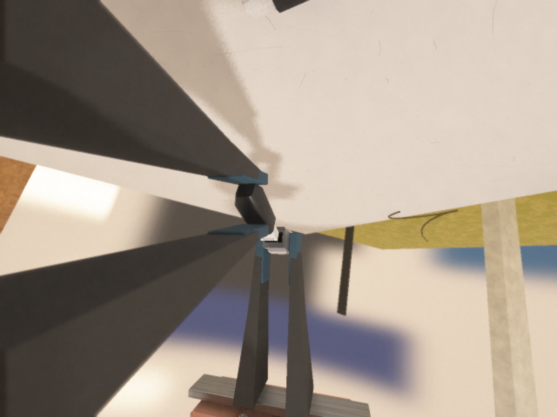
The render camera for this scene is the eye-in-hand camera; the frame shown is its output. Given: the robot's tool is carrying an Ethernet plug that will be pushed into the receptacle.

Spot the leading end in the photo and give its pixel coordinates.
x=270, y=236
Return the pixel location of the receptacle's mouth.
x=273, y=237
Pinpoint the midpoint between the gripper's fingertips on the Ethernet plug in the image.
x=253, y=204
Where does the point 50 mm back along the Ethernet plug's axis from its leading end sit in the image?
x=245, y=190
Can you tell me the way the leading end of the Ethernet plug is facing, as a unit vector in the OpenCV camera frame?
[0.22, 0.60, 0.77]
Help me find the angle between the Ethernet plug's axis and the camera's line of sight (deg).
34°
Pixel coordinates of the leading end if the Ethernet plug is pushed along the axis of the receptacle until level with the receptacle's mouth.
x=271, y=237
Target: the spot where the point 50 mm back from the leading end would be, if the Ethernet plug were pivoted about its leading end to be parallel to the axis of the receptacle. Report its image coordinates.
x=242, y=217
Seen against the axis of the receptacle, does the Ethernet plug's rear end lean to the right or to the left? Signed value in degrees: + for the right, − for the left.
0
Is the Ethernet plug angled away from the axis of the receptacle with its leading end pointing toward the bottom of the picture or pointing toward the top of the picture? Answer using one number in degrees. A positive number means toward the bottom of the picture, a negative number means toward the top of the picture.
19
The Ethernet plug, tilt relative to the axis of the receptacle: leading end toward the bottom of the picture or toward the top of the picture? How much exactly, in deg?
Down, 19°
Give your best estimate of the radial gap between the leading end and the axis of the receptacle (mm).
2.1 mm
